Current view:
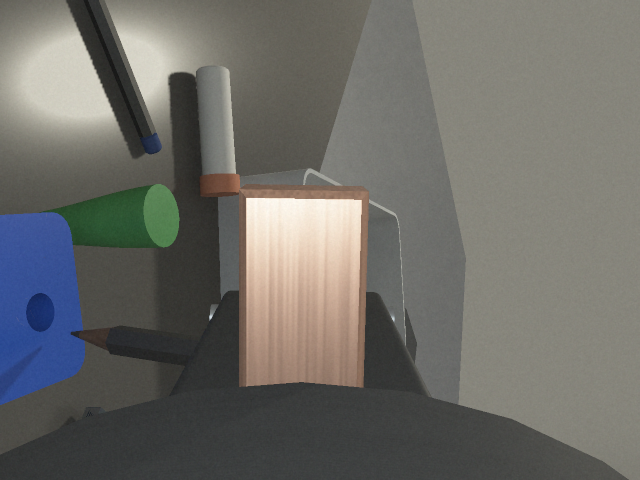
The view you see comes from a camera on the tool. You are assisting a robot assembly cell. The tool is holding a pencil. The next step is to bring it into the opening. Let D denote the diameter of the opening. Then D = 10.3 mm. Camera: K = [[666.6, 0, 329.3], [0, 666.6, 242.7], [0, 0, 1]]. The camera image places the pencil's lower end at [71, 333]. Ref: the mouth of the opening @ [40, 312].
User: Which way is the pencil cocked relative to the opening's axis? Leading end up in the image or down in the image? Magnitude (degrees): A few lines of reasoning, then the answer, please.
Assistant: Leading end at [71, 333]
30 mm back along its center line: [165, 347]
If it were straight, that would be at [166, 329]
The difference has a component of 17.7 px down in the image
At about 3.92 px/mm, that's 17.7 / 3.92 = 4.5 mm
Its rear end leans asin(4.5 / 30) = 9° that way, so its leading end points up in the image
Answer: Up, 9°
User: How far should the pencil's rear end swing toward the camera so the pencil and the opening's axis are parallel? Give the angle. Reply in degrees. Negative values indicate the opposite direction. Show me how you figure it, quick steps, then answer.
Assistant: If it were straight, the pencil would be seen about 50° from end-on
It's seen about 50° from end-on
Its rear end leans 50 - 50 = 0°
Answer: 0
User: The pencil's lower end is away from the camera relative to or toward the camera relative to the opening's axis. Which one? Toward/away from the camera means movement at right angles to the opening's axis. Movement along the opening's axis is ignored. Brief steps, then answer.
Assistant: Leading end at [71, 333], opening at [40, 312]
Gap along the axis ≈ 4.4 mm
Pushed straight in, it lands at [58, 333]
Its miss has a component of 17.4 px away from the camera
Scale that way ≈ 2.67 px/mm
Offset = 17.4 / 2.67 = 6.5 mm
Answer: Away
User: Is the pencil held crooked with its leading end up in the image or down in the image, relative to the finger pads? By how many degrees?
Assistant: 0°
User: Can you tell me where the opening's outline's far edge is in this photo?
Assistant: [54, 312]
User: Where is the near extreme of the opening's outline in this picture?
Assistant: [26, 312]
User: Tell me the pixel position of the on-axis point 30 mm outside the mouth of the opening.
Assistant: [136, 307]
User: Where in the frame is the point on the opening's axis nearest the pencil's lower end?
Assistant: [54, 311]
